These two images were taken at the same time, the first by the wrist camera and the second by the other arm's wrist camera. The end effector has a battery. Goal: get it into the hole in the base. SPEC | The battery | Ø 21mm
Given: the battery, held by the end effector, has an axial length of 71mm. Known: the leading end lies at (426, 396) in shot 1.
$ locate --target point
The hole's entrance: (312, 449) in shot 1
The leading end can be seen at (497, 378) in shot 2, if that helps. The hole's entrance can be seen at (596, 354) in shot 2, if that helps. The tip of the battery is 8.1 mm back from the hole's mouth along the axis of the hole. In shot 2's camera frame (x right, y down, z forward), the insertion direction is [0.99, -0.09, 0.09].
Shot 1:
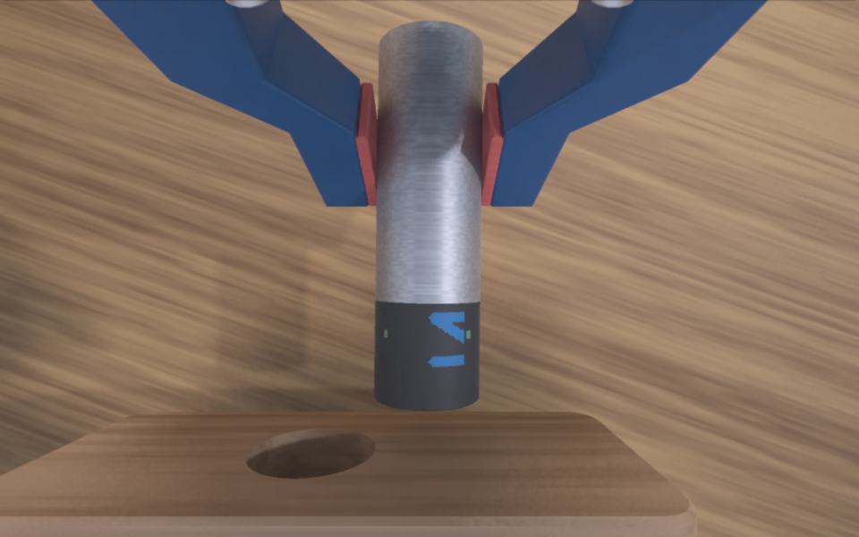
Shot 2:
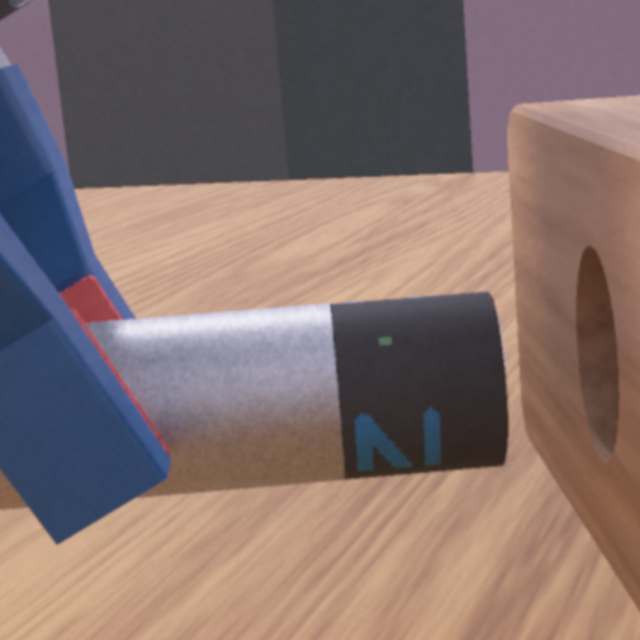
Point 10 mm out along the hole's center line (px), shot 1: (313, 395)
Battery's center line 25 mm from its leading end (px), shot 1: (428, 271)
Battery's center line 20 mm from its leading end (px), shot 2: (330, 392)
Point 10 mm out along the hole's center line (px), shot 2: (503, 362)
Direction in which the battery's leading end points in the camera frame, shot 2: [0.99, -0.09, 0.07]
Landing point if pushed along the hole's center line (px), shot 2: (564, 373)
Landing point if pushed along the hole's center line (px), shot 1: (426, 436)

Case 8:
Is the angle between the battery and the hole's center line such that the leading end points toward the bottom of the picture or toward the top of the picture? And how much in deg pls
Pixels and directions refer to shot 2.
0°

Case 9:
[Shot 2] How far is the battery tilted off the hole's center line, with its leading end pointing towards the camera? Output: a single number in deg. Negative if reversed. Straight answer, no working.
1

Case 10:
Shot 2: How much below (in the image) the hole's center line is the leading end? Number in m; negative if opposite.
0.002

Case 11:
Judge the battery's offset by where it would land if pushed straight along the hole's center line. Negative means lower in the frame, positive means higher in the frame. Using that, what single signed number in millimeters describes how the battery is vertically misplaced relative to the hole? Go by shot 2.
-2 mm

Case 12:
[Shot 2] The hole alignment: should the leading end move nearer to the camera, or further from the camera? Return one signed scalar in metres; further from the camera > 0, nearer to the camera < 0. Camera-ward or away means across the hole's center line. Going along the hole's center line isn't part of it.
-0.022
